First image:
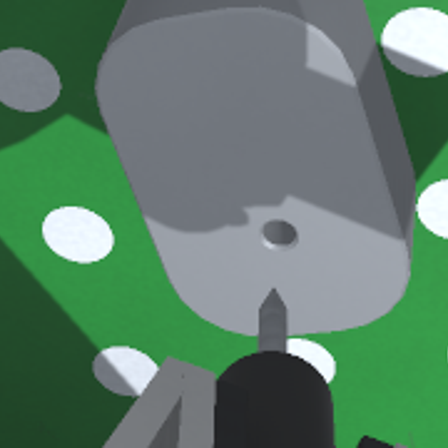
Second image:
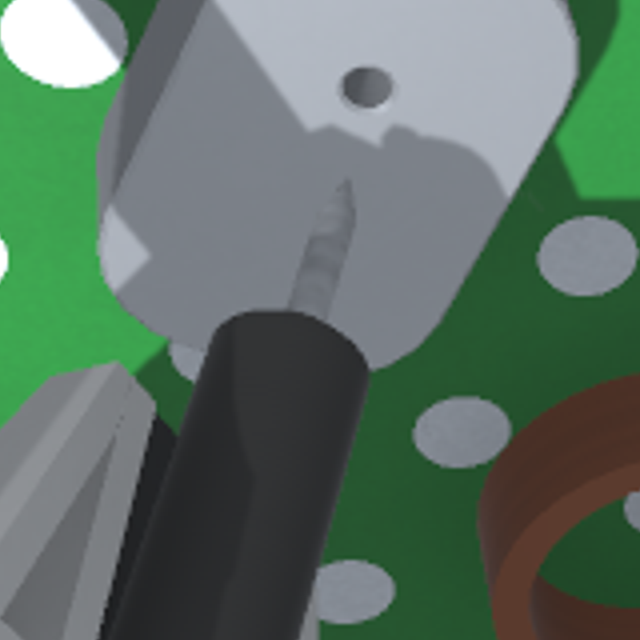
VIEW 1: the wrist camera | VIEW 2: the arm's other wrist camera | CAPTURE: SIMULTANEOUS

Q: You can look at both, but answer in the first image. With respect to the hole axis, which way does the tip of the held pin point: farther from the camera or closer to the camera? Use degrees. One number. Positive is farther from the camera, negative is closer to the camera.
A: +16
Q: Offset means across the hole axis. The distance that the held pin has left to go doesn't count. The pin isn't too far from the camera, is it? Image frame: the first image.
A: No, it isn't.
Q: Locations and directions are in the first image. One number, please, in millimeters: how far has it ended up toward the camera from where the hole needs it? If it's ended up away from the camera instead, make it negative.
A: +2 mm
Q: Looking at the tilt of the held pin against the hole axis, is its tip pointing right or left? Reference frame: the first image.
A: Left
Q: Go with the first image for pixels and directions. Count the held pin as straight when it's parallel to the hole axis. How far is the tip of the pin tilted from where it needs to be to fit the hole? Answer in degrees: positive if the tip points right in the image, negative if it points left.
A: -5°
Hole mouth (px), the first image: x=278, y=235
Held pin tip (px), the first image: x=273, y=289
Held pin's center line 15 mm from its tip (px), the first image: x=271, y=393
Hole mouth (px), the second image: x=368, y=90
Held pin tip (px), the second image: x=348, y=180
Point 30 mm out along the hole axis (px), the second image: x=412, y=381
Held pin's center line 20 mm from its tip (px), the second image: x=277, y=408
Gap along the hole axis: 9 mm
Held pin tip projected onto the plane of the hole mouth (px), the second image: x=338, y=103
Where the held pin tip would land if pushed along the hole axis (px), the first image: x=287, y=219
